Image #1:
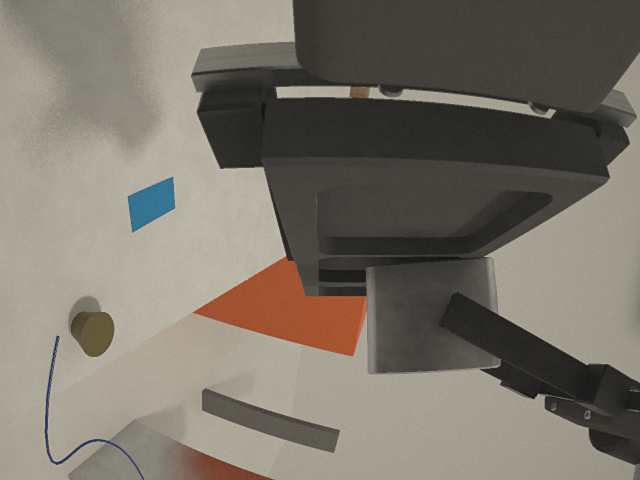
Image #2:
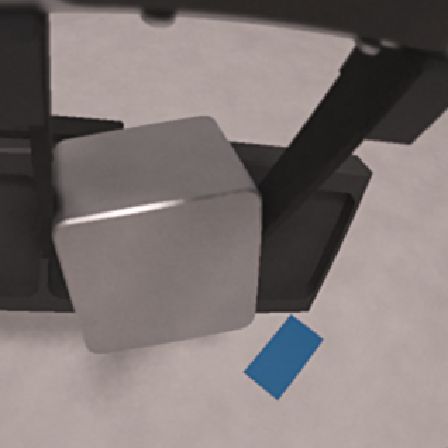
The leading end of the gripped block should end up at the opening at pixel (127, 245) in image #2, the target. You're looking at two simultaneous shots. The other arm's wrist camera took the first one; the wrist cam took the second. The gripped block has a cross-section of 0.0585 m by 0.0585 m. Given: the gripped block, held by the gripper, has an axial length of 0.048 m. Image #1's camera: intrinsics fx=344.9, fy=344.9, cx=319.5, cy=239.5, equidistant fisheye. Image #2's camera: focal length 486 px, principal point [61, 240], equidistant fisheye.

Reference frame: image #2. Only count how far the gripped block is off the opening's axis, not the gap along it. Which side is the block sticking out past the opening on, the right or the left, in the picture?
right

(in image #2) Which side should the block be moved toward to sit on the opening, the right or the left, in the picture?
left

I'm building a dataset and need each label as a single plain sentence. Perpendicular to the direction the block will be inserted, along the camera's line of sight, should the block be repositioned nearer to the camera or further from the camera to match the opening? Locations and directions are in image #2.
It should be repositioned further from the camera.

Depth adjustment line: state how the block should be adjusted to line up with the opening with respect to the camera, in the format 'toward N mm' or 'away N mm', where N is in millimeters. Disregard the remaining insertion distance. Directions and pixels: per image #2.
away 22 mm

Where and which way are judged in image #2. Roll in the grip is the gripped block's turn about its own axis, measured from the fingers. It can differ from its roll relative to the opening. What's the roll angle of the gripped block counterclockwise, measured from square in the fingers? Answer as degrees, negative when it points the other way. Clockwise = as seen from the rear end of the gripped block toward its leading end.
13

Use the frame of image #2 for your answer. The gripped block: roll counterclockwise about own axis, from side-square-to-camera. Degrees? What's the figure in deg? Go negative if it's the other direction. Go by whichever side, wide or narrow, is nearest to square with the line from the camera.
-5

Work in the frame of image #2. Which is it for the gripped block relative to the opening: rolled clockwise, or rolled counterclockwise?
counterclockwise

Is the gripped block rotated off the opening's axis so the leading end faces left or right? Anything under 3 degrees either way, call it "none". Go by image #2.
none
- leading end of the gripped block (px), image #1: [428, 272]
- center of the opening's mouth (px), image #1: [382, 271]
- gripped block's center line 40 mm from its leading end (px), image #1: [431, 351]
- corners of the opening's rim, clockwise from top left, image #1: [317, 257], [467, 256], [425, 281], [318, 282]
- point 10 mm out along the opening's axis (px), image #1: [383, 292]
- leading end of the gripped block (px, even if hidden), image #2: [144, 195]
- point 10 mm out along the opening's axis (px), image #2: [130, 261]
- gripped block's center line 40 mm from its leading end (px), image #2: [162, 266]
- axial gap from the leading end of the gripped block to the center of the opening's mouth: 0.0 cm
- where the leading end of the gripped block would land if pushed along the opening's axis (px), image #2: [144, 195]
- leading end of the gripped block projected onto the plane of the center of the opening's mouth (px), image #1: [428, 272]

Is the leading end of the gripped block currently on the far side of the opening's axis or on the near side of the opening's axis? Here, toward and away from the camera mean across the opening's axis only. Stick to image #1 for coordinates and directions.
far side

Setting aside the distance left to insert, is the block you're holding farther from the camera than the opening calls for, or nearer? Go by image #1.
Farther

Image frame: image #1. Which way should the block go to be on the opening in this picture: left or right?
left

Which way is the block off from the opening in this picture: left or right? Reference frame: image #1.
right
